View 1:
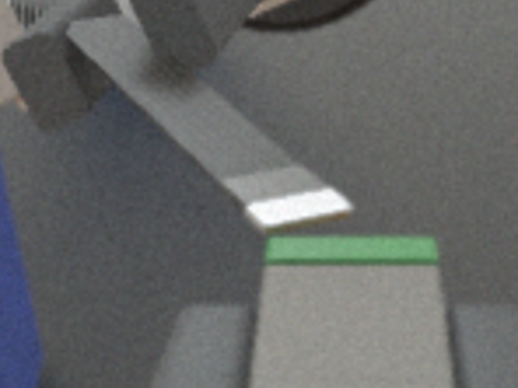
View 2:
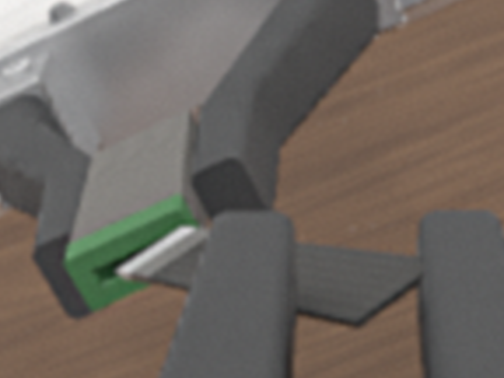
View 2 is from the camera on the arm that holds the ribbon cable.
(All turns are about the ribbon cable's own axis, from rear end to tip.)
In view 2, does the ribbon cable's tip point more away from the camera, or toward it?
away

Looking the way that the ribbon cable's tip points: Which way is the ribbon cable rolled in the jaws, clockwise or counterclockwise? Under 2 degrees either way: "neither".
counterclockwise

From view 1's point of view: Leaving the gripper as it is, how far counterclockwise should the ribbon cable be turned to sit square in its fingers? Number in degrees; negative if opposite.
31

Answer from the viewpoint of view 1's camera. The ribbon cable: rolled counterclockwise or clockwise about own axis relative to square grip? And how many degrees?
31 degrees clockwise

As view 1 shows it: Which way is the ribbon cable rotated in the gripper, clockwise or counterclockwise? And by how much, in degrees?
31 degrees clockwise
